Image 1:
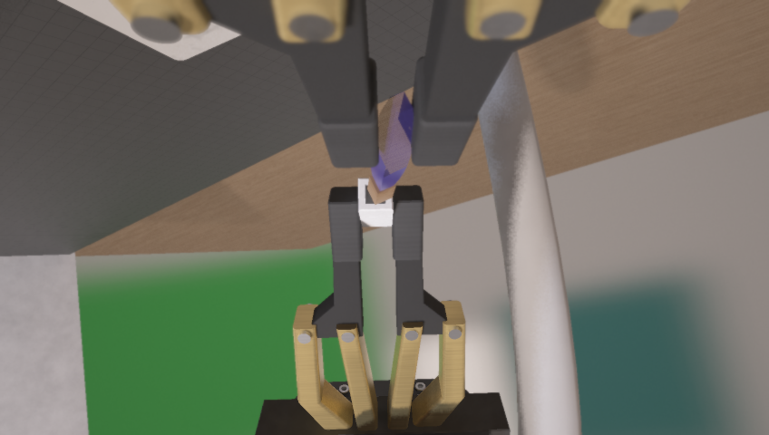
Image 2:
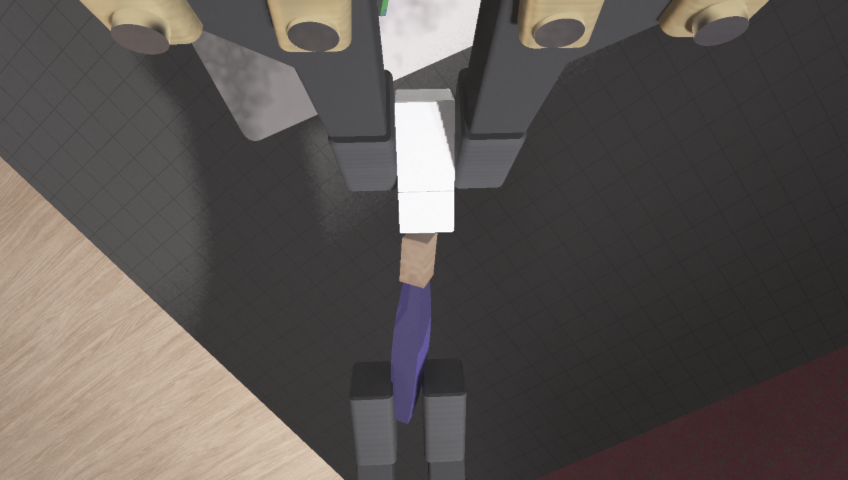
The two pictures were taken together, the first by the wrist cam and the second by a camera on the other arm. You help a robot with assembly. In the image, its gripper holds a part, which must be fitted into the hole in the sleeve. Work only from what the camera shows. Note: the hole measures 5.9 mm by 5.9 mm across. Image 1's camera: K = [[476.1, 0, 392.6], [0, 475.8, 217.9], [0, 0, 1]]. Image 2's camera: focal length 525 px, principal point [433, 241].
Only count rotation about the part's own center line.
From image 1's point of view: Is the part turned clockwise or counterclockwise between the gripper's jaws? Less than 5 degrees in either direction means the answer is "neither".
counterclockwise
